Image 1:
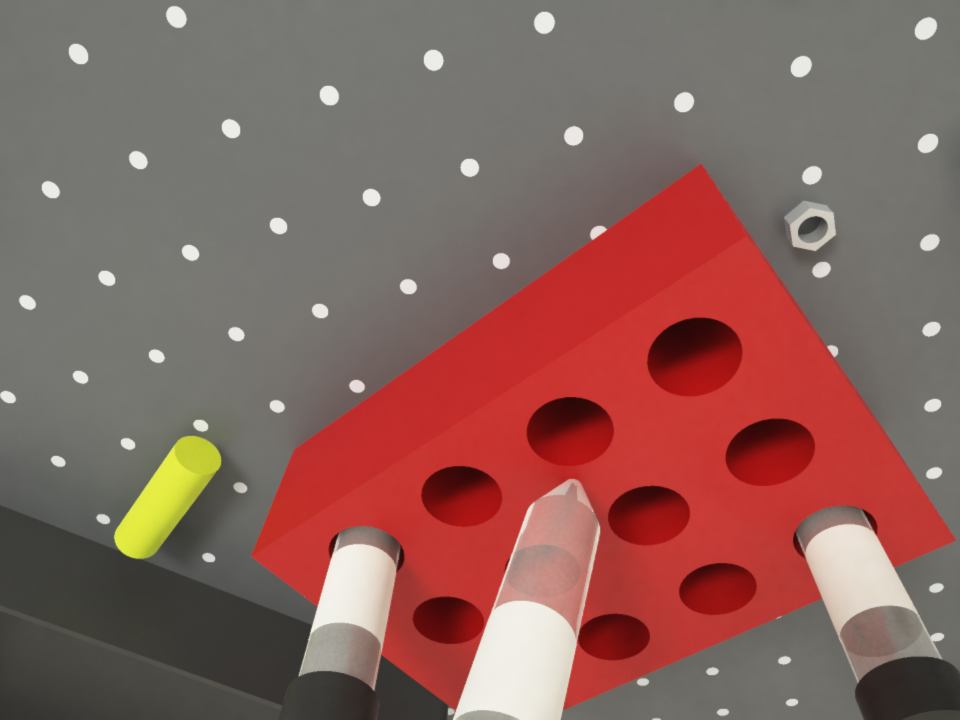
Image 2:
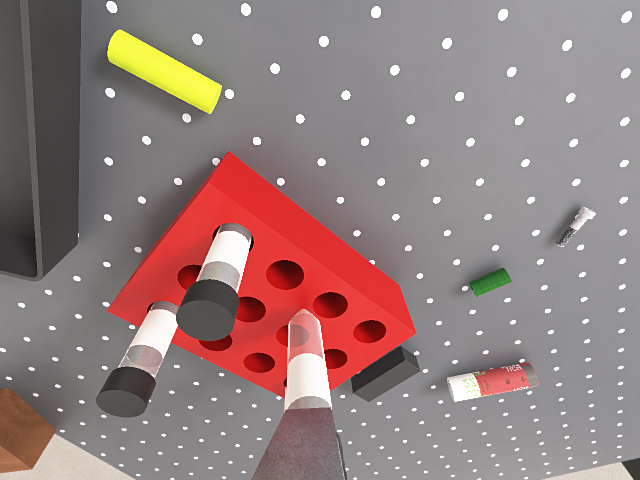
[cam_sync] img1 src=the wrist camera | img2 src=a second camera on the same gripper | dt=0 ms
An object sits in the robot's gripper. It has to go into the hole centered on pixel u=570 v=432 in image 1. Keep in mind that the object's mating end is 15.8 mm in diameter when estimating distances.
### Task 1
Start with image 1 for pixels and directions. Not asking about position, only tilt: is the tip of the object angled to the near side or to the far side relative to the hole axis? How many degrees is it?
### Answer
Far side, 6°
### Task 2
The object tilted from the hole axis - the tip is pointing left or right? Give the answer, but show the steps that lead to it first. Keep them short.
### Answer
Tip at x=573, y=486
50 mm back along its center line: x=524, y=660
If it were straight, that would be at x=589, y=684
The difference has a component of 63.0 px left
At about 5.93 px/mm, that's 63.0 / 5.93 = 10.6 mm
Its back end leans asin(10.6 / 50) = 12° that way, so its tip points right
Answer: Right
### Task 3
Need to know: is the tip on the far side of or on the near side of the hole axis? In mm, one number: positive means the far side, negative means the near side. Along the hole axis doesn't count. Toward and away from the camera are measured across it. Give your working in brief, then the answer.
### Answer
Image 1: tip at x=573, y=486, hole at x=570, y=432
Image 2: tip at x=303, y=311, hole at x=330, y=305
Let g be the gap along the axis, d the offset away from image 1's camera, and s the offset to the right in image 1
s ≈ -0.2 mm
In image 1 it looks 12.0 mm out along the axis: 0.61 g + 0.79 d = 12.0
In image 2 it looks -14.5 mm across the axis (right is positive): -0.98 d + 0.18 s = -14.5
Solving: g = 0.6 mm, d = 14.8 mm
Answer: 14.8
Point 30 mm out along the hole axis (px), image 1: x=578, y=533
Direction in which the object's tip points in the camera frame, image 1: [0.27, -0.45, 0.85]
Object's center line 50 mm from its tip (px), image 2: x=307, y=379
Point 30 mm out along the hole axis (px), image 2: x=334, y=352
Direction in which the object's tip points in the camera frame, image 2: [-0.08, -0.32, 0.94]
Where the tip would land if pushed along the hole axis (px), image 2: x=303, y=311
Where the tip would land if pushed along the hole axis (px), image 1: x=573, y=484
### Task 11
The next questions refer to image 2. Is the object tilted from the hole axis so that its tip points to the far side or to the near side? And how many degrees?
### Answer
Far side, 13°
